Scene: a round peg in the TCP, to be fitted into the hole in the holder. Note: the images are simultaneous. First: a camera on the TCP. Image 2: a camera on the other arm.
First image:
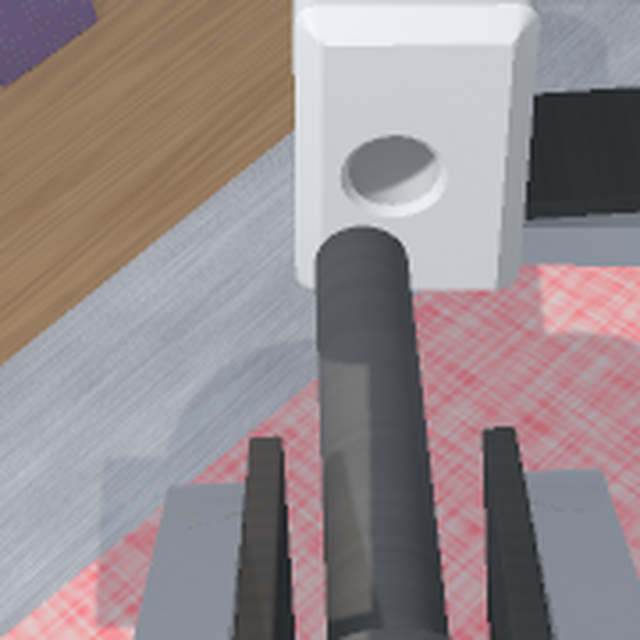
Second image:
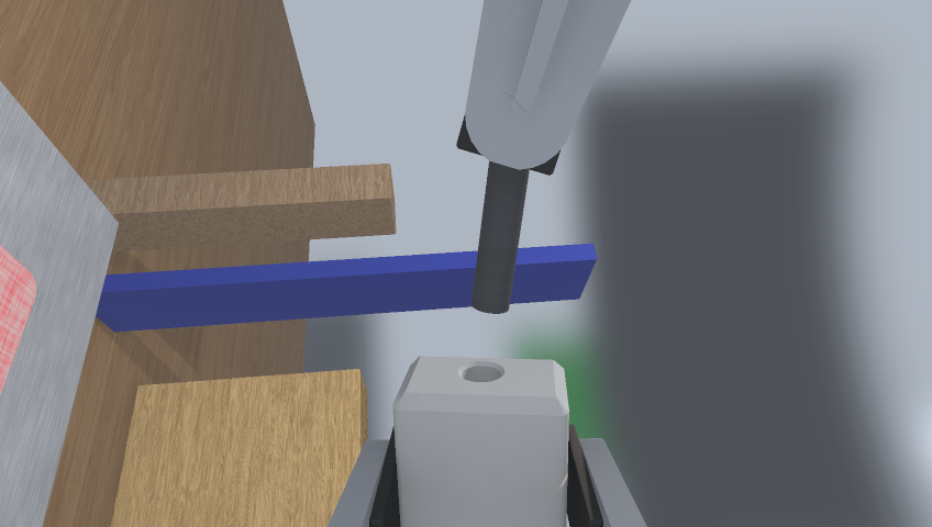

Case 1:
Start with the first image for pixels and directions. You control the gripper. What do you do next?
Swing the round peg's tail end 8 degrees away from the camera, pivoting on its tip. Move the round peg 3.0 mm right and 1.8 mm away from the camera. Then guide it straight in.
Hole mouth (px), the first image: x=394, y=177
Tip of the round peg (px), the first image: x=361, y=265
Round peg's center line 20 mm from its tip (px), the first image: x=373, y=435
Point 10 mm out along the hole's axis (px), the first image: x=399, y=259
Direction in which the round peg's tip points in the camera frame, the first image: [-0.01, -0.44, 0.90]
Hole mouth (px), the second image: x=481, y=371
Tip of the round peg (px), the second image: x=490, y=306
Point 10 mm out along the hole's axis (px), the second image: x=480, y=323
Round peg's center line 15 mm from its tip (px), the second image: x=500, y=232
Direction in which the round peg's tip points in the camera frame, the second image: [-0.11, 0.95, 0.29]
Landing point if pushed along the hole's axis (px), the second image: x=490, y=364
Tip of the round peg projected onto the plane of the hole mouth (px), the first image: x=357, y=162
